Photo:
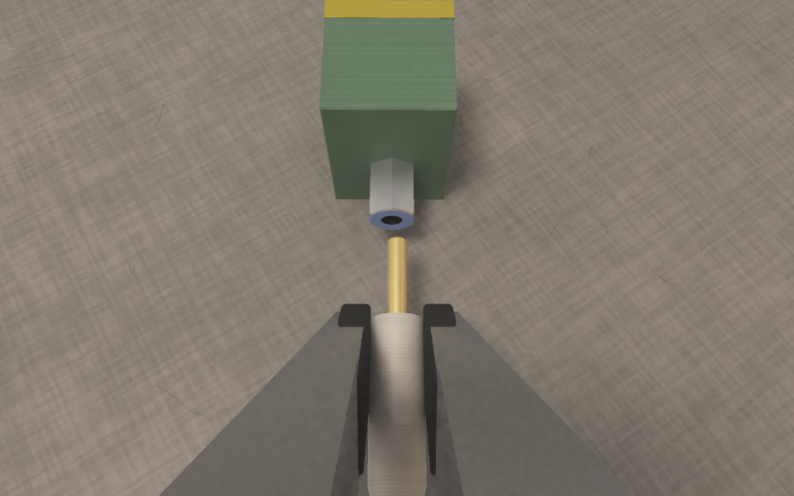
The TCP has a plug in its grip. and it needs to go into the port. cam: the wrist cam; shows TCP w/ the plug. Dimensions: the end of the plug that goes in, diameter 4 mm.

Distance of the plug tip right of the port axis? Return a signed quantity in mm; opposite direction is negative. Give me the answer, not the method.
1.2
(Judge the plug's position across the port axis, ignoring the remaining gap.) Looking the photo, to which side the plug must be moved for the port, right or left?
Left
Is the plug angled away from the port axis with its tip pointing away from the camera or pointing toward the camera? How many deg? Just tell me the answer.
0 degrees
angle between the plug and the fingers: 53 degrees
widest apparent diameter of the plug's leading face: 13 px
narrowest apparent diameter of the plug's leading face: 5 px
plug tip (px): [396, 238]
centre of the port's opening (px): [391, 220]
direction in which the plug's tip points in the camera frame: [0.00, -0.92, 0.40]
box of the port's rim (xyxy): [381, 215, 402, 224]
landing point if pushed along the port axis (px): [397, 212]
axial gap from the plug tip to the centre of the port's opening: 6.2 mm
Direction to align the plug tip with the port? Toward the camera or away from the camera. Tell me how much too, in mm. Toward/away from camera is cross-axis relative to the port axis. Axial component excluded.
3.8 mm away
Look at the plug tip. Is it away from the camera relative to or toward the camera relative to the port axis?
toward
